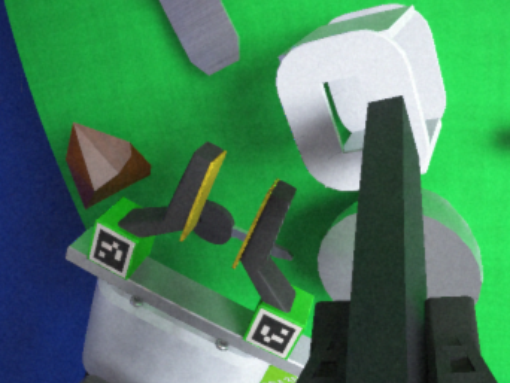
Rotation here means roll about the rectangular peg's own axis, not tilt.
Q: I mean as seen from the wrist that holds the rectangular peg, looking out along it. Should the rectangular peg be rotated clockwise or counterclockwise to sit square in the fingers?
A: Clockwise
